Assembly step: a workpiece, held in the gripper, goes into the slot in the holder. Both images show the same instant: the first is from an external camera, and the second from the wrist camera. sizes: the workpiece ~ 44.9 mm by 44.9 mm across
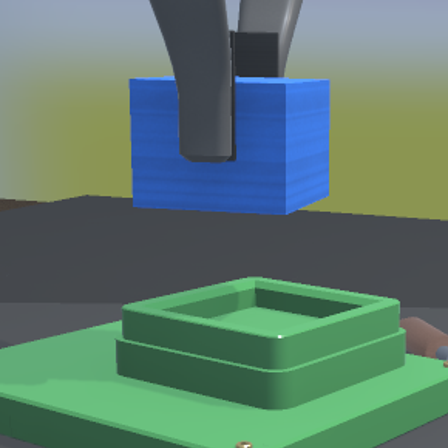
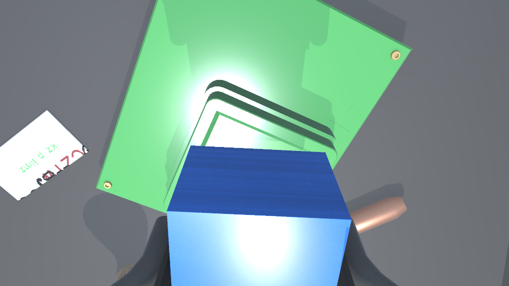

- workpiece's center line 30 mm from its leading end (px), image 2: (254, 266)
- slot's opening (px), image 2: (247, 181)
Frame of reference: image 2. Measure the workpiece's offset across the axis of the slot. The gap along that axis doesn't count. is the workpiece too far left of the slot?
no
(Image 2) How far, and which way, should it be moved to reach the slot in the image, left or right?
3.0 mm left
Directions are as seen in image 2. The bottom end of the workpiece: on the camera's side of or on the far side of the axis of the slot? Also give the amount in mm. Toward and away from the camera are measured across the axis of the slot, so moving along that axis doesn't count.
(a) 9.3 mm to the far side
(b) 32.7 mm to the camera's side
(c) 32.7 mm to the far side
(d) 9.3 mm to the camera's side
d
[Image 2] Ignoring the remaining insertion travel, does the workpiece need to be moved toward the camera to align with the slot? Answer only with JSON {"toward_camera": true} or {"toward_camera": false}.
{"toward_camera": false}
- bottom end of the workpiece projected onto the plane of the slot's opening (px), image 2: (254, 163)
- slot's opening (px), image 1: (263, 303)
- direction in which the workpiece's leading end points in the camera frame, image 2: [0.00, -0.44, 0.90]
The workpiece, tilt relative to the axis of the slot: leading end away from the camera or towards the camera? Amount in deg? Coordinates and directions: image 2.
0°
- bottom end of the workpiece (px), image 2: (254, 204)
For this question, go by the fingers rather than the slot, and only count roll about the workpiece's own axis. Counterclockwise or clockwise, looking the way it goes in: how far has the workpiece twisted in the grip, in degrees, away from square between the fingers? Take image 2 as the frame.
clockwise, 3 degrees
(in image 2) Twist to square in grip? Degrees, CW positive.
-3°
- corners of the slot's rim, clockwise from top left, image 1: (149, 305), (255, 281), (373, 301), (274, 329)
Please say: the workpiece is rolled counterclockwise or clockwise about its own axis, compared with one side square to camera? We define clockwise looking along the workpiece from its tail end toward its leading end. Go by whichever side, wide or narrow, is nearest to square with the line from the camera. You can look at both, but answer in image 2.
clockwise
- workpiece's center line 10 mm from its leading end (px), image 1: (235, 167)
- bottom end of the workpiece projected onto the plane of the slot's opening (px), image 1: (236, 299)
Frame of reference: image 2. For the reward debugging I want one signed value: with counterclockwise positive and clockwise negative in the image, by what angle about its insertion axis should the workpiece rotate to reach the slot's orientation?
-22°
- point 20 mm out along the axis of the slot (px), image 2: (246, 208)
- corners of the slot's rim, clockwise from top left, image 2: (219, 116), (319, 159), (271, 236), (179, 202)
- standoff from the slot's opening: 29.8 mm
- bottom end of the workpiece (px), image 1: (235, 201)
